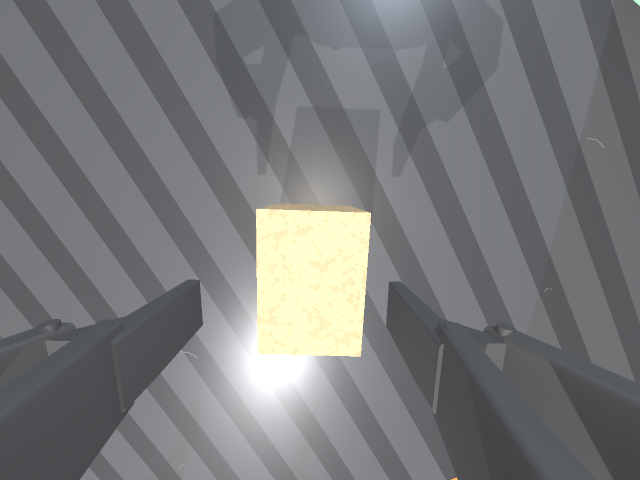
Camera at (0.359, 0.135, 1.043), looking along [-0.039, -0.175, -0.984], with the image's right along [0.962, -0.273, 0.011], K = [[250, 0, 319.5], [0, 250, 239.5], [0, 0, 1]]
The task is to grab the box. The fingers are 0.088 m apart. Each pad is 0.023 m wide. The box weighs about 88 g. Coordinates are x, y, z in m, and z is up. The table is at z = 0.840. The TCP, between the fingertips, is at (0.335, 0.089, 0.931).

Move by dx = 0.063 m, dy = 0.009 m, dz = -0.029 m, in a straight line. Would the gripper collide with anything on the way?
Yes
